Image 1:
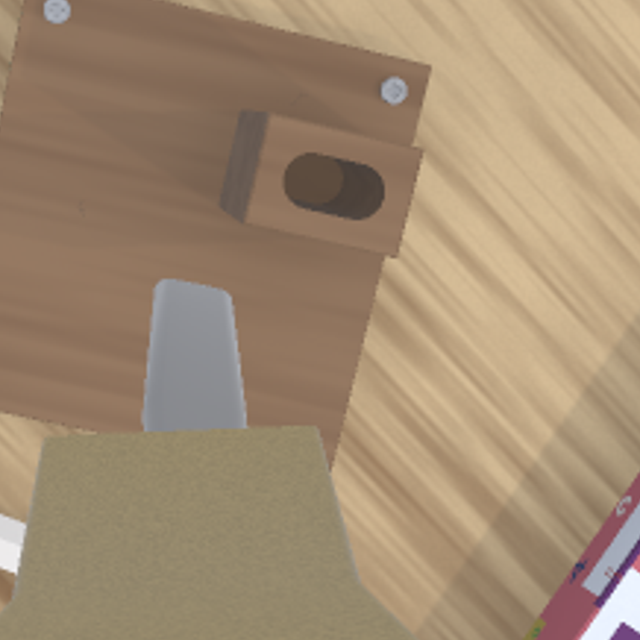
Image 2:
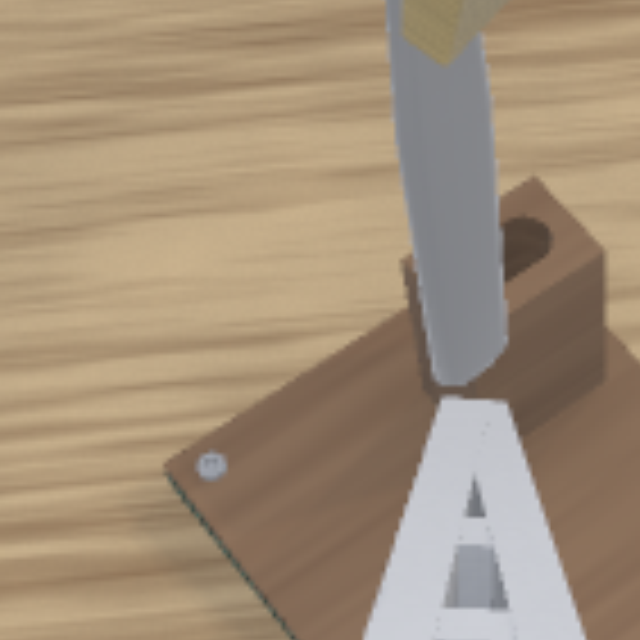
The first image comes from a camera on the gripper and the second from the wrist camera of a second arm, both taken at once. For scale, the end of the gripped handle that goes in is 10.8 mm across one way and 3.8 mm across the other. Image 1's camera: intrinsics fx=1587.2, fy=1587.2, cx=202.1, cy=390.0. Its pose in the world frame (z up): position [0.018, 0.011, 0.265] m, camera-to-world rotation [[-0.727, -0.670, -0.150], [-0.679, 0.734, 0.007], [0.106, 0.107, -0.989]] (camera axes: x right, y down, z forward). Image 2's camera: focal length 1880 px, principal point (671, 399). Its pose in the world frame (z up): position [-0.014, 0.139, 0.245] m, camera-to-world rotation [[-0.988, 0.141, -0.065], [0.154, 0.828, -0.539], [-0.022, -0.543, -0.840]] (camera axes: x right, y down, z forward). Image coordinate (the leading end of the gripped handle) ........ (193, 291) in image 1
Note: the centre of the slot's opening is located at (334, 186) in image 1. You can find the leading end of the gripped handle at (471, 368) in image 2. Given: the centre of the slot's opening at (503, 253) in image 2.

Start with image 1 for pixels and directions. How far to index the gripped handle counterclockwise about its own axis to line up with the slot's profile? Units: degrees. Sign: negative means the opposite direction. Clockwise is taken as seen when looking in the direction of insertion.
-1
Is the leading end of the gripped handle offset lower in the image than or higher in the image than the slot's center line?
Lower
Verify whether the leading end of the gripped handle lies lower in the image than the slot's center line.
Yes
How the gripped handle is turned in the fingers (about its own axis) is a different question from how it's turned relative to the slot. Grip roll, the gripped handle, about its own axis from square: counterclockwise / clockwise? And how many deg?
Clockwise, 14 degrees
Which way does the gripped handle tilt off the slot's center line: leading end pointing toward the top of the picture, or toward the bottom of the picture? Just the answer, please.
Up
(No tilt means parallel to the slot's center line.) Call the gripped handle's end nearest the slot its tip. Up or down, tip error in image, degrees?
Up 5°
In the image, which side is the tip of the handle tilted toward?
Right
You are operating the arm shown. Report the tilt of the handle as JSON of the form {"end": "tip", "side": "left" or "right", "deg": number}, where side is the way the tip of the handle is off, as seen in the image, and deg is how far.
{"end": "tip", "side": "right", "deg": 5}
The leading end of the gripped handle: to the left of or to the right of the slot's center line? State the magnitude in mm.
Left, 21 mm
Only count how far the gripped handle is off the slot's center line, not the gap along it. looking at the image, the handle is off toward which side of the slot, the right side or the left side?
the left side
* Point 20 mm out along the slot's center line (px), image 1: (359, 195)
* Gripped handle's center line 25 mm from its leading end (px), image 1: (193, 335)
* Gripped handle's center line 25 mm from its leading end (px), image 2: (462, 283)
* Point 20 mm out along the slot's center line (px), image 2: (495, 167)
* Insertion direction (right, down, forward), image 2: [-0.03, 0.49, 0.87]
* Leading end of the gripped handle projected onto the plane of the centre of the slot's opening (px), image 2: (477, 412)
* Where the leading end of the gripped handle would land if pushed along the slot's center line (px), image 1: (186, 281)
